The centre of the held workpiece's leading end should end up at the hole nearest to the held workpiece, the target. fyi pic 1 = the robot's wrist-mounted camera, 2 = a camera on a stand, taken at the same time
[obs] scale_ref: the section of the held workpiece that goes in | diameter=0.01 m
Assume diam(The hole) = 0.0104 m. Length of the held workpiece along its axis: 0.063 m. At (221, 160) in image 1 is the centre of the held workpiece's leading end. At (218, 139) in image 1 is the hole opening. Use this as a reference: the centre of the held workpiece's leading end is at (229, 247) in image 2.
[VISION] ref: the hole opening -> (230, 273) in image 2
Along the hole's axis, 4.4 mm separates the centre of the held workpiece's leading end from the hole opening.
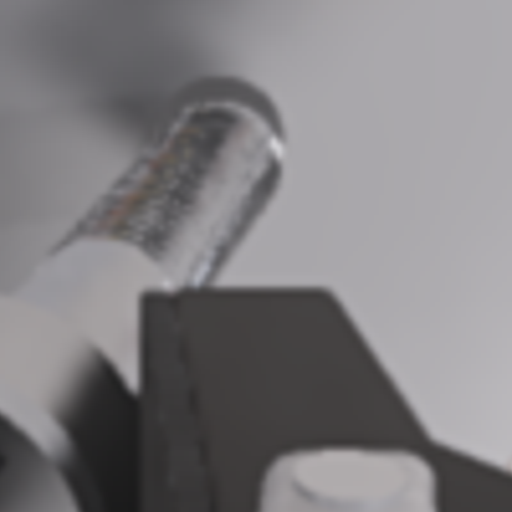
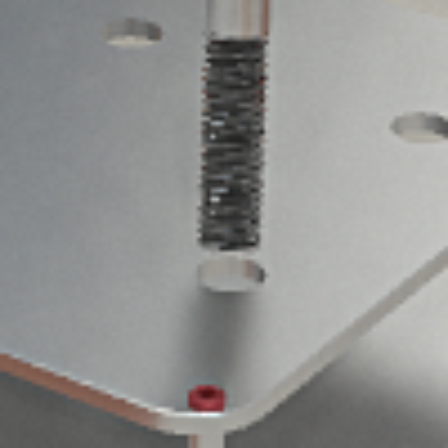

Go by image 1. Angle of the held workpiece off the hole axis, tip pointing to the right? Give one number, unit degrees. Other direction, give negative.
18
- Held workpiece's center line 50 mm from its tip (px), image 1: (10, 426)
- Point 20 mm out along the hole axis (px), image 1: (244, 226)
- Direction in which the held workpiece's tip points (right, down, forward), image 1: [0.33, -0.38, 0.86]
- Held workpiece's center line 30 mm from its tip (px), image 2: (236, 45)
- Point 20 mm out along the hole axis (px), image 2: (235, 155)
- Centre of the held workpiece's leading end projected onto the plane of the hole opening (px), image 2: (228, 273)
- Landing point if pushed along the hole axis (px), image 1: (216, 143)
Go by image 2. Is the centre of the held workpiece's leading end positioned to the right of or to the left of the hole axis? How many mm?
Left, 0.4 mm
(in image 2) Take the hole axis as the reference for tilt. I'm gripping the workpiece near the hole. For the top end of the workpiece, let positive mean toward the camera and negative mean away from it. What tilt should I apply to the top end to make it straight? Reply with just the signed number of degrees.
19
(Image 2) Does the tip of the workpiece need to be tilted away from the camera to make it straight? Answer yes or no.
yes
